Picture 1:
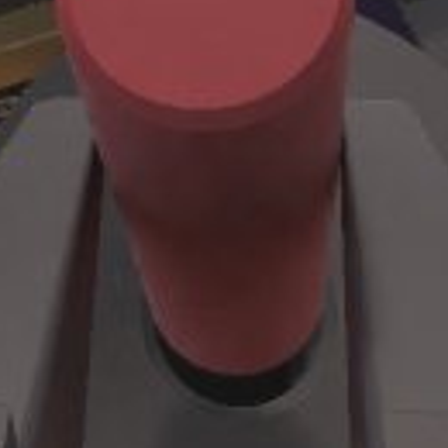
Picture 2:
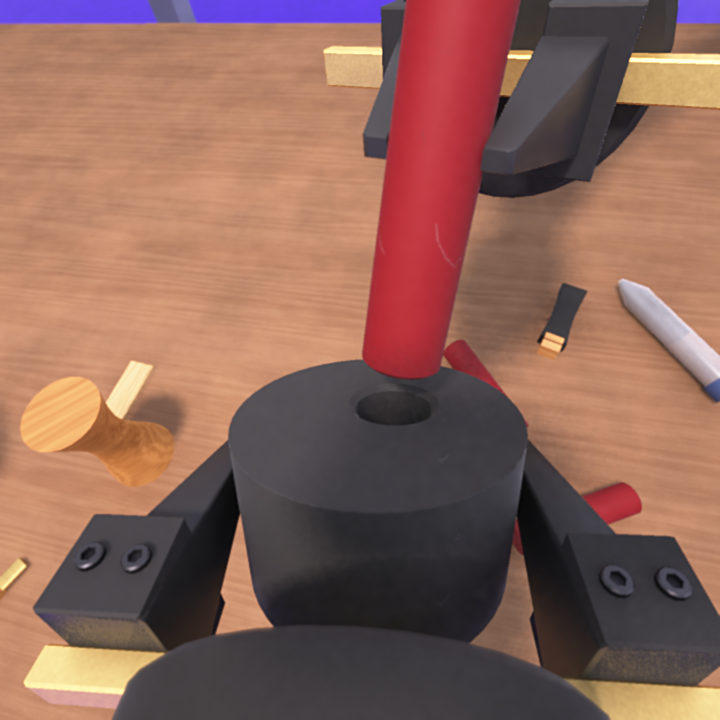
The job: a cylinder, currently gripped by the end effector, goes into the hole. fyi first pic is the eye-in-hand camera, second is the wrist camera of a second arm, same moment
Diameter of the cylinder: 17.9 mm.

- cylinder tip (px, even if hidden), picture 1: (236, 285)
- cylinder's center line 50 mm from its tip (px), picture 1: (217, 107)
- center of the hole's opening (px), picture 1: (240, 314)
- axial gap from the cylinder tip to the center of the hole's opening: 10.7 mm
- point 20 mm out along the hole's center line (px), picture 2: (394, 321)
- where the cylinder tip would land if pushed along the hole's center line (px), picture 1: (224, 310)
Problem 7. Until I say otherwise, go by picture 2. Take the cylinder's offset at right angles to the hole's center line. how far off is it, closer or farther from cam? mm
closer, 1.0 mm
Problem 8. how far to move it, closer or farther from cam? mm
farther, 1.0 mm
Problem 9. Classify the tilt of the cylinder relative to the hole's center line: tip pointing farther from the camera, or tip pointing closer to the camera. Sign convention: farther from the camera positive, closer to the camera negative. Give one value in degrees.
3.1
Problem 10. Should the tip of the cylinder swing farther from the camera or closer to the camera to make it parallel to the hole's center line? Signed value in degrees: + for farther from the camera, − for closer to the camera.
-3.1
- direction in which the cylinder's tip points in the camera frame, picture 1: [0.06, 0.50, 0.86]
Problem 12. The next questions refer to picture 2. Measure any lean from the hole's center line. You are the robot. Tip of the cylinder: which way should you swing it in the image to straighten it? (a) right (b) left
a
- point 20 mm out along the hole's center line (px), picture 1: (266, 265)
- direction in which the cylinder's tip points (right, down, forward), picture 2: [-0.11, 0.89, 0.43]
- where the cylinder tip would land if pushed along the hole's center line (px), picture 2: (399, 404)
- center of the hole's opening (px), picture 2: (393, 402)
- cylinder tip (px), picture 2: (400, 362)
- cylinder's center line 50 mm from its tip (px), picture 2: (444, 107)
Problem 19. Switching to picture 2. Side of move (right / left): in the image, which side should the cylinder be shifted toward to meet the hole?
Left
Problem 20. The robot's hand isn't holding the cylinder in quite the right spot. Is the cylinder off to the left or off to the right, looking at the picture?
It's off to the right.
